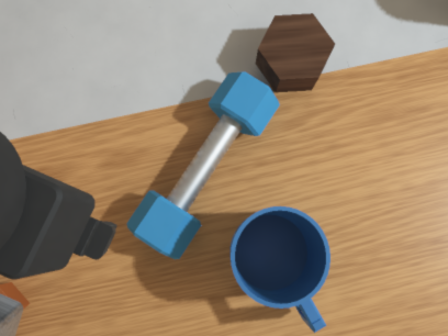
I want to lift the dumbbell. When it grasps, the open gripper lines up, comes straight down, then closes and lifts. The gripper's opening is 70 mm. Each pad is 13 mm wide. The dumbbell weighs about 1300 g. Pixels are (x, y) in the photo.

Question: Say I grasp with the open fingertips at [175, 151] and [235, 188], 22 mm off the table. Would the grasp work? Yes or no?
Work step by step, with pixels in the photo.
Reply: Way in: clear.
The fingers overlap it by 16 mm from their tips.
Width at the pads: 23 mm
Once gripped, the pads press on it head-on.
Weight: about 1300 g
Center of mass: [204, 162], 5 mm horizontally from the middle of where it's gripped
The pads can hold that.
Answer: Yes
